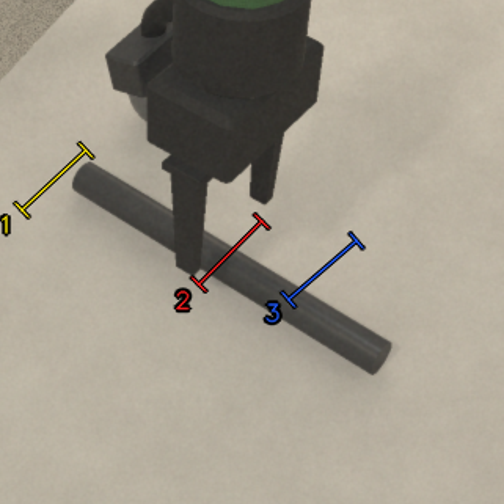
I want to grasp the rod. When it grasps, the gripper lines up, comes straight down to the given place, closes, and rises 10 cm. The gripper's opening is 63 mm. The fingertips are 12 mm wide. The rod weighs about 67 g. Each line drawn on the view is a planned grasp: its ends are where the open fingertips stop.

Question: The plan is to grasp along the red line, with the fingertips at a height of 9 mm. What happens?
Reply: It's held firmly, and lifts cleanly.
